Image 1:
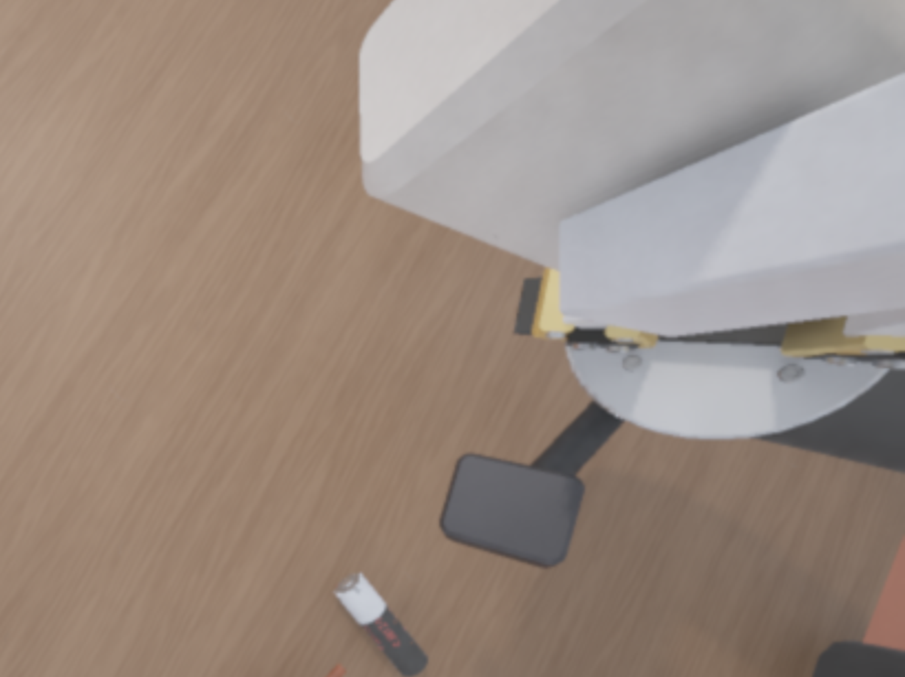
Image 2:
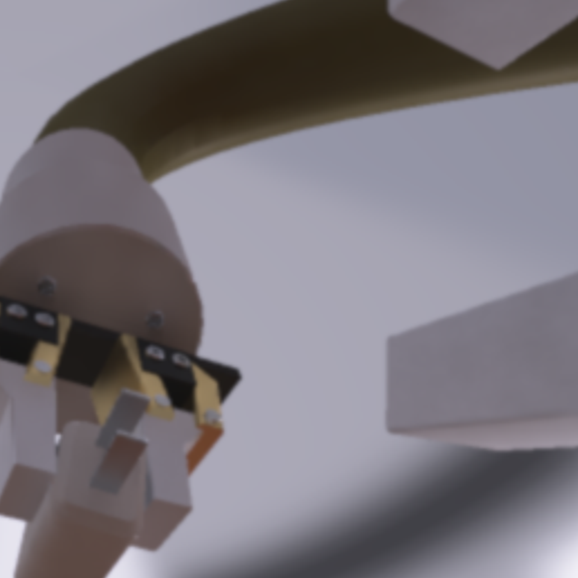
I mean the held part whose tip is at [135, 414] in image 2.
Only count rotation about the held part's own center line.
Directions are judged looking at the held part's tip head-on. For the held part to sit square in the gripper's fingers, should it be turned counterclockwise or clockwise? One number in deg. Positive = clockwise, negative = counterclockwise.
-7.5
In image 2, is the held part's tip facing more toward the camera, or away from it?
toward
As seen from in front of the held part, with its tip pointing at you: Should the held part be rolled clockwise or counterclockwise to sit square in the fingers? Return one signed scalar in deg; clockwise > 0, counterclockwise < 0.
-7.5
